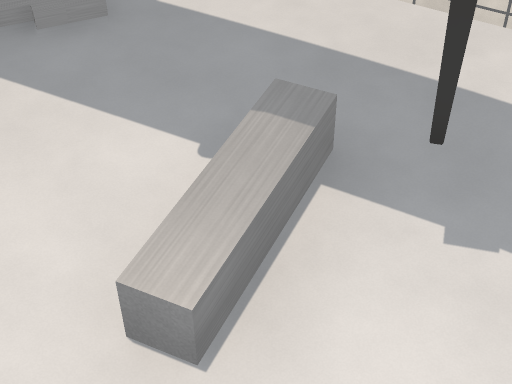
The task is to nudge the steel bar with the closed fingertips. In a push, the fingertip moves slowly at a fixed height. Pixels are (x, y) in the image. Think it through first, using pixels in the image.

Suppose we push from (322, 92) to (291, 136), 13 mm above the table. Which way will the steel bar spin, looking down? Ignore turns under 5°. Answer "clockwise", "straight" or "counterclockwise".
Center of mass: (241, 204)
The line of the push goes through the center of mass.
That leaves almost no lever to turn it.
Answer: straight
